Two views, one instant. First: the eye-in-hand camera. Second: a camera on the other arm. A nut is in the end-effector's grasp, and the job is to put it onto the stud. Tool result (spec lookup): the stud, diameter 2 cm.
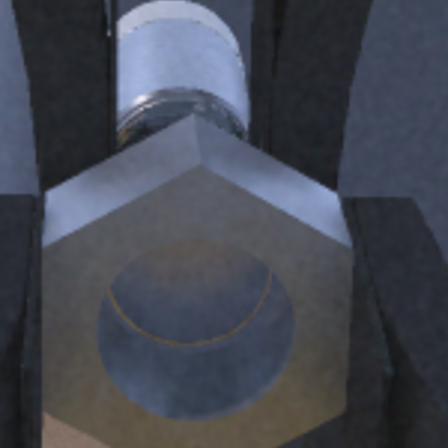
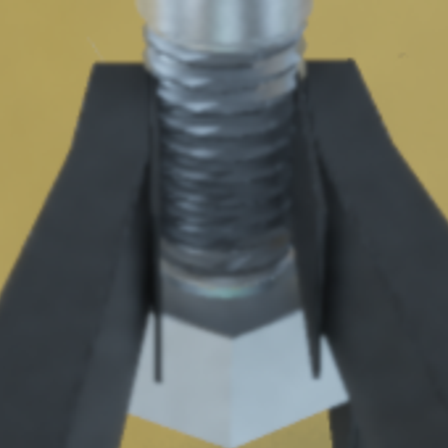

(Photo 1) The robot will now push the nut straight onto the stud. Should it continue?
Yes. It's lined up and straight, so slide it straight on.
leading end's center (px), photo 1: (190, 269)
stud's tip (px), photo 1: (188, 269)
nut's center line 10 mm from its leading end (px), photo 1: (193, 304)
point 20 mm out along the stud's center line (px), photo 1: (194, 345)
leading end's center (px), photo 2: (224, 249)
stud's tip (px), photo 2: (222, 247)
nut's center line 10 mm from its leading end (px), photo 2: (224, 313)
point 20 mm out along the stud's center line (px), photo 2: (221, 372)
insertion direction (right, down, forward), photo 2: [0.00, -0.89, -0.47]
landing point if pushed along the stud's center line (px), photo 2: (224, 248)
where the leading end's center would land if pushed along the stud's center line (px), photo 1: (190, 268)
